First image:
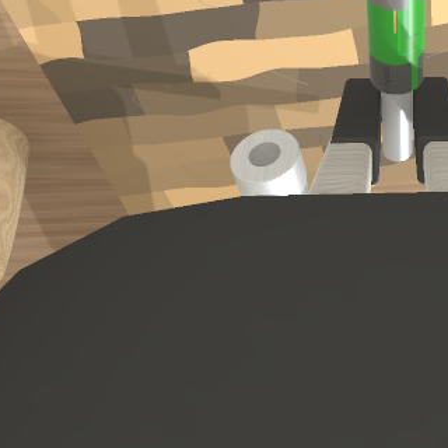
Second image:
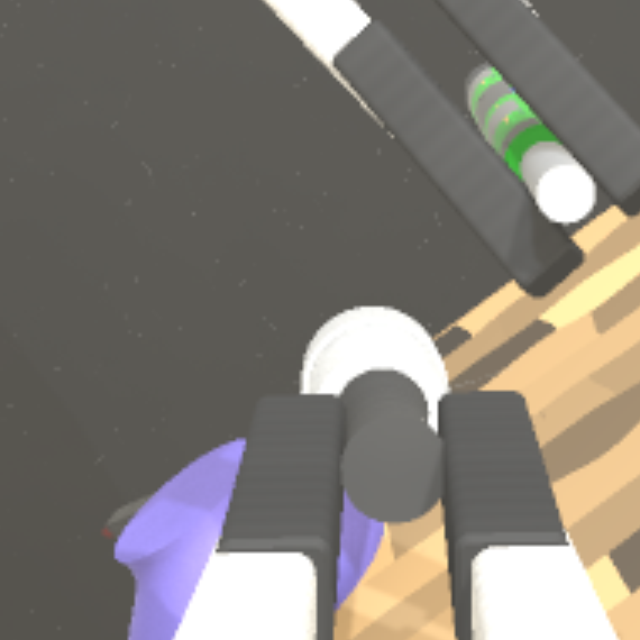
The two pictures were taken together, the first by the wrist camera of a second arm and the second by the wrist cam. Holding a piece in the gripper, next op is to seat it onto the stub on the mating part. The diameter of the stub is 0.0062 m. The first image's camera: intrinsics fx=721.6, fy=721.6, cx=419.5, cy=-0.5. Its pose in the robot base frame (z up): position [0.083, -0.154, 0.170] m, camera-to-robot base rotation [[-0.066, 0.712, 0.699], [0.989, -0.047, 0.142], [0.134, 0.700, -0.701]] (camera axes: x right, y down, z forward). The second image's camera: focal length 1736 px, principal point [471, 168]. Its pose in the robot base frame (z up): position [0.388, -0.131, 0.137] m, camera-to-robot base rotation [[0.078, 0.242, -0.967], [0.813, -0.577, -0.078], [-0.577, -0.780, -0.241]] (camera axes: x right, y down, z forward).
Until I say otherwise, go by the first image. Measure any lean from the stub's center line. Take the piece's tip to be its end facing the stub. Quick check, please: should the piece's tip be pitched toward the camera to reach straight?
Yes

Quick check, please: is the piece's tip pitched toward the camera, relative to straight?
No

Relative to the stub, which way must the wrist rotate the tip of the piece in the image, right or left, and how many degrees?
Right, 5.1 degrees

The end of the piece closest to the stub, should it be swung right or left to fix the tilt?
It should be swung right.

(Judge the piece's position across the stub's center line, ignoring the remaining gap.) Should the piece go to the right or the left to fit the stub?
It should go to the right.

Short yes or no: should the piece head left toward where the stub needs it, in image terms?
No
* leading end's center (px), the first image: [264, 154]
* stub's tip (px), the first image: [397, 149]
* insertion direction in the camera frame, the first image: [0.01, -0.78, -0.63]
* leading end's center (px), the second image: [371, 374]
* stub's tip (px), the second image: [565, 194]
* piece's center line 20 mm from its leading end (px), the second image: [380, 410]
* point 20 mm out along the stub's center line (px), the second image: [587, 225]
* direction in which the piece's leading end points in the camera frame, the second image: [-0.10, -0.05, 0.99]
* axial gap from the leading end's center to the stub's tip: 1.1 mm
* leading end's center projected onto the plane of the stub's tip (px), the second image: [371, 372]
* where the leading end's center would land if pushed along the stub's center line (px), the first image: [263, 150]

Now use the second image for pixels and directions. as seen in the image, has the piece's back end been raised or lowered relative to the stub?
it's been raised.
